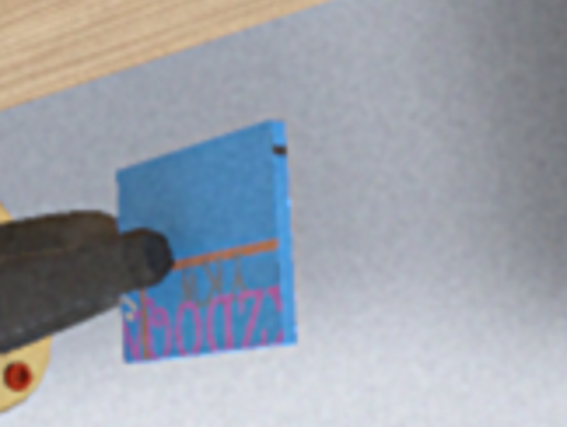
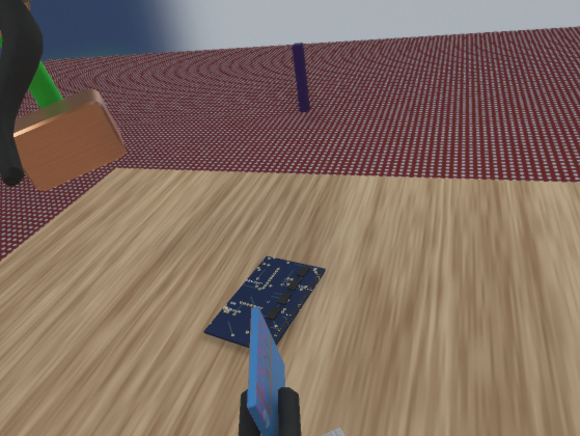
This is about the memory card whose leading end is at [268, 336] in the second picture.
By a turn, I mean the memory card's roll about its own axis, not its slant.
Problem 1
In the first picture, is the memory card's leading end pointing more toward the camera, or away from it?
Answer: Toward
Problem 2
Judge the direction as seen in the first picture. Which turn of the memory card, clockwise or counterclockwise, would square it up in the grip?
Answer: Counterclockwise
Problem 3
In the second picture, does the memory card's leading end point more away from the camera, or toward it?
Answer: Away
